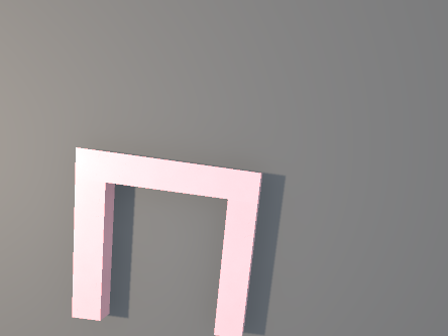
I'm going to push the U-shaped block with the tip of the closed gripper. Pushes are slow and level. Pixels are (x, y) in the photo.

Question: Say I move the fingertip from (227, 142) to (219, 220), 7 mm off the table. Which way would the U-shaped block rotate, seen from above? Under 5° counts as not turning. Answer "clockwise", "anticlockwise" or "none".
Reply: clockwise
